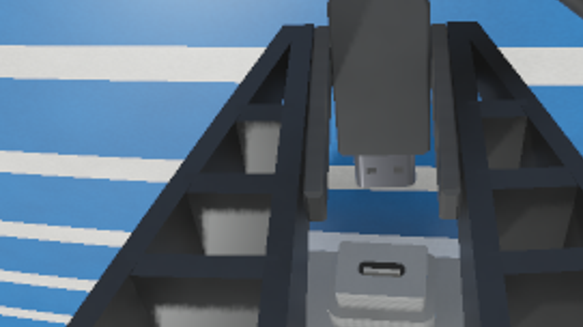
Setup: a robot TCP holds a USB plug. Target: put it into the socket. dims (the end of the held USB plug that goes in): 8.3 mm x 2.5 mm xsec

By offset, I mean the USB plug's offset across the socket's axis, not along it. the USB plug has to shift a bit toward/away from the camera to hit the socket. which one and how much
away, 2.4 mm

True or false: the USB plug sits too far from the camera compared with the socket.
False

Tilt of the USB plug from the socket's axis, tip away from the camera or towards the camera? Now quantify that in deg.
21.0 deg towards

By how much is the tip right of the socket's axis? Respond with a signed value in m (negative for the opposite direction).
0.0016

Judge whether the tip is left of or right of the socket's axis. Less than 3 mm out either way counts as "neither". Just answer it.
neither

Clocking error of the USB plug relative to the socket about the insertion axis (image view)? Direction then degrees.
CCW 4.9 deg

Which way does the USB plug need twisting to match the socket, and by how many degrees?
Clockwise, 4.9°

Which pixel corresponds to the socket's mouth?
x=381, y=269

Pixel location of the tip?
x=385, y=182

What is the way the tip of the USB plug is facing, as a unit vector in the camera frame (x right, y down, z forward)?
[0.03, 0.85, 0.53]

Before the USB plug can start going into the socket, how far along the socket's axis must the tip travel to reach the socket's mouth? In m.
0.0386 m

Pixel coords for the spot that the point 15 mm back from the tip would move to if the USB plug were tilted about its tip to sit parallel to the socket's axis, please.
x=382, y=127
